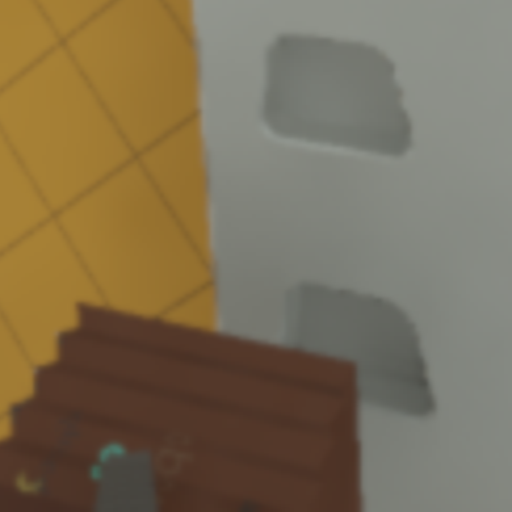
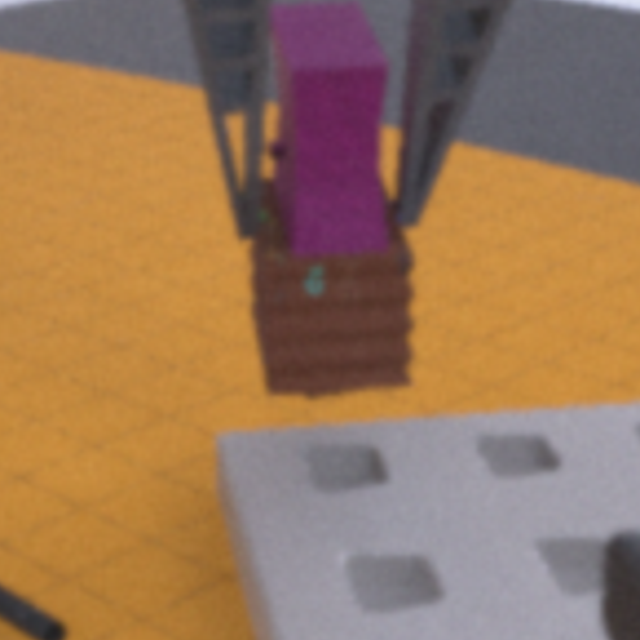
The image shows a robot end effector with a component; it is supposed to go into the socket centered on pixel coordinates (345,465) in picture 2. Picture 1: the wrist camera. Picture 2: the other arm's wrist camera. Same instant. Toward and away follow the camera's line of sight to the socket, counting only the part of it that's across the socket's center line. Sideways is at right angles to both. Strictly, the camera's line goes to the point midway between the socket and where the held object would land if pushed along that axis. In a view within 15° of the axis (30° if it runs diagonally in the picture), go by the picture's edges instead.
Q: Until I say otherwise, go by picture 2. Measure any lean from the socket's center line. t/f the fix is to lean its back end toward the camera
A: false
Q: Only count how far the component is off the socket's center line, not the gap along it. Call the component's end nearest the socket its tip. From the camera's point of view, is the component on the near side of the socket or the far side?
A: The far side.
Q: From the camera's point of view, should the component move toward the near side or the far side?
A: Toward the near side.
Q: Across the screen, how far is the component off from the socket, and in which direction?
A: 2.6 mm to the left
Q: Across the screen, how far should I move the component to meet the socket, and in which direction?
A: 2.6 mm to the right
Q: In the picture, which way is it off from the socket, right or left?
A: left
